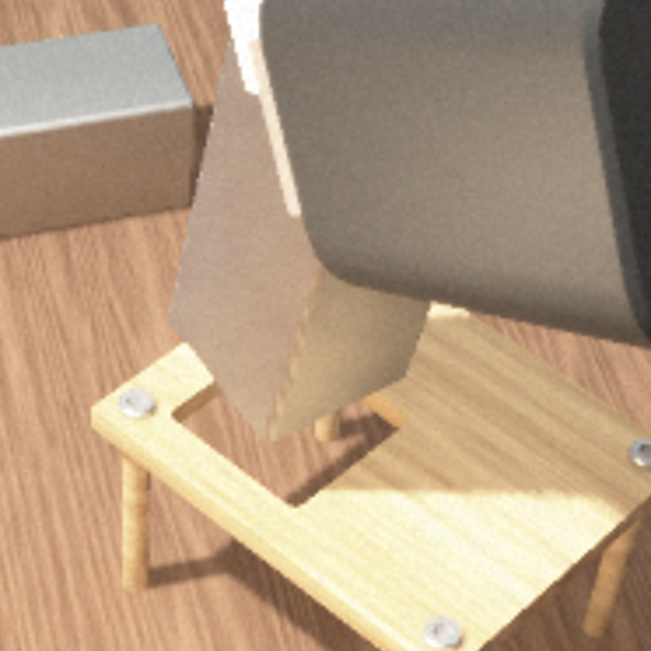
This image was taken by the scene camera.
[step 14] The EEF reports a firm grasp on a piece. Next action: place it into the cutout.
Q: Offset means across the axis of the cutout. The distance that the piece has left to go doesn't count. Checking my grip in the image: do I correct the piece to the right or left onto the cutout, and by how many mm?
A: Right, 1.8 mm

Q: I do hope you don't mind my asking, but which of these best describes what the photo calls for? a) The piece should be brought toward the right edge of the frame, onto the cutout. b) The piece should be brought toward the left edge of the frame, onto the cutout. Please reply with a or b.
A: a

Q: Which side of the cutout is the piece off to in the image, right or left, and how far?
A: Left, 1.8 mm

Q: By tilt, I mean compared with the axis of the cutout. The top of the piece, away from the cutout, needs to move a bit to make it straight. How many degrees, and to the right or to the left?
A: 7.3° to the left

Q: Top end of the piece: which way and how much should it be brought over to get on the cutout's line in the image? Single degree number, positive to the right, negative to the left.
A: -7.3°

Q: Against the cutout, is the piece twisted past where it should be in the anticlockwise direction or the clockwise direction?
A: clockwise

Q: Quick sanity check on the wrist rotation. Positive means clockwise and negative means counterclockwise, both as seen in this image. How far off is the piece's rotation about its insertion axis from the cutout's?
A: 10.8°

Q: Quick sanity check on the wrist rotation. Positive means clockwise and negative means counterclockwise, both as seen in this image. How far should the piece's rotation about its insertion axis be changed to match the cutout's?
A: -10.8°

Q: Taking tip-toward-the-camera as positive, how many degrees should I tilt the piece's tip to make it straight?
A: 6.4 degrees

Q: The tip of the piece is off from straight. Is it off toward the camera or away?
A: away

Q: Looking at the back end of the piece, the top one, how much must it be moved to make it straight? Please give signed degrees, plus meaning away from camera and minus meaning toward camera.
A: +6.4°

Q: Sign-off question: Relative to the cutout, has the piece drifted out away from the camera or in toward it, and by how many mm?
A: Out away from the camera, 1.7 mm

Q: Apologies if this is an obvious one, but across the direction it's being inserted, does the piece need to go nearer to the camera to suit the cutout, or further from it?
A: nearer
